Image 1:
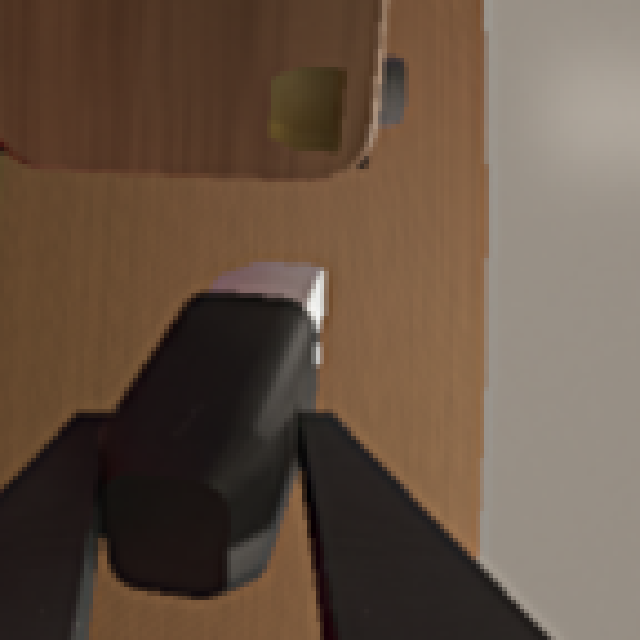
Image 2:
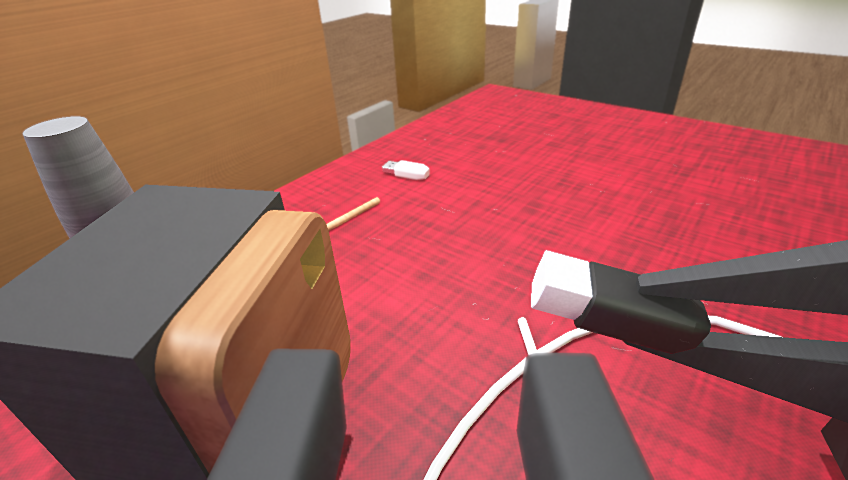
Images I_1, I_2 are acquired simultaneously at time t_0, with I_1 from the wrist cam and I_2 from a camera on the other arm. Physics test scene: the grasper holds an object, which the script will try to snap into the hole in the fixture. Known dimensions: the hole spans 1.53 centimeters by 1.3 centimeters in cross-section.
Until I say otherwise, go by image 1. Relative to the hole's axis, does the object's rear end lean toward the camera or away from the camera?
Toward

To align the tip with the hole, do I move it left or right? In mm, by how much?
Right, 12.1 mm

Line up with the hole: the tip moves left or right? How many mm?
Right, 12.1 mm

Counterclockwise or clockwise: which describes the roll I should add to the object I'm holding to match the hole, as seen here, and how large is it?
Clockwise, 3°.

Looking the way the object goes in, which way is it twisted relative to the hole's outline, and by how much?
Counterclockwise, 3°

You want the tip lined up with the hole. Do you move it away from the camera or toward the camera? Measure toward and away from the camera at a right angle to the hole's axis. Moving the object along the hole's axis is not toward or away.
Toward

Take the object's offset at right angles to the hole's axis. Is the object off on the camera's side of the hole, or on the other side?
the other side
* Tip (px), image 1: (269, 318)
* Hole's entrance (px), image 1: (307, 109)
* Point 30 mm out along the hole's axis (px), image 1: (324, 158)
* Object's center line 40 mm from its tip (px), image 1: (189, 490)
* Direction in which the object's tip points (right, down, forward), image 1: [0.23, -0.24, 0.94]
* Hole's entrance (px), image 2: (314, 260)
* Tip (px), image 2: (538, 281)
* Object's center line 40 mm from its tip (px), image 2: (670, 317)
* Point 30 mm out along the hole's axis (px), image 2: (414, 268)
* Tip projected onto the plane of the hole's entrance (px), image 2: (331, 265)
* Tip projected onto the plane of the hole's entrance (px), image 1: (249, 161)

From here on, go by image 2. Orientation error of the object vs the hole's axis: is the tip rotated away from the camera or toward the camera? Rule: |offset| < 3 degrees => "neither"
Toward
